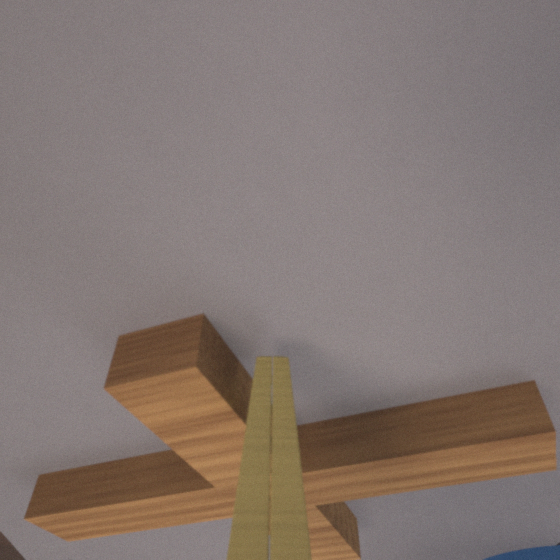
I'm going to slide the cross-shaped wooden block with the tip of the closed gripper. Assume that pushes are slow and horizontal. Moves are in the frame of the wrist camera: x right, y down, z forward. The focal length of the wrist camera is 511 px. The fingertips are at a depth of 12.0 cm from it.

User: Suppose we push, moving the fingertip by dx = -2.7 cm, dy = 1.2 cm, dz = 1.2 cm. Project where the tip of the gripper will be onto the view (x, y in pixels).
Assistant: (169, 410)

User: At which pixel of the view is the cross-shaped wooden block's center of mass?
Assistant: (267, 472)

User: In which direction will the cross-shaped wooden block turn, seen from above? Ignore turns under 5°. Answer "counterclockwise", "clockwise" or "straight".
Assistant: counterclockwise
